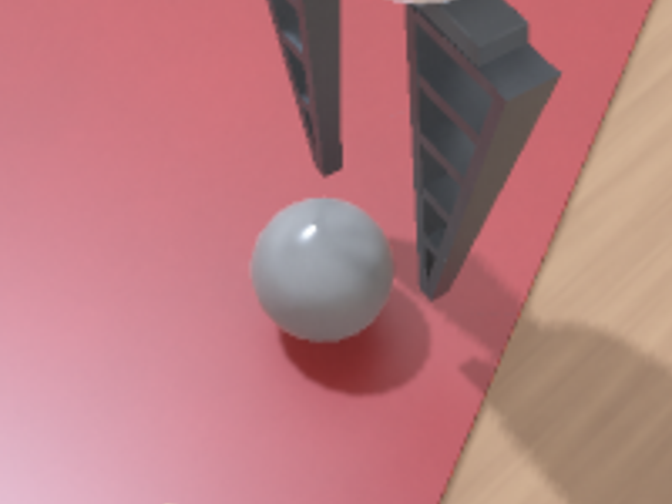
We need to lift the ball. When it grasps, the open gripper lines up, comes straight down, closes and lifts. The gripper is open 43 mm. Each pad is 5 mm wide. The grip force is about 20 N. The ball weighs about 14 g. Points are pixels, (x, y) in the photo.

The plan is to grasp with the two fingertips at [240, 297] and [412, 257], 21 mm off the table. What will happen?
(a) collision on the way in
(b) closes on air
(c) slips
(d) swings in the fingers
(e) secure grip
e
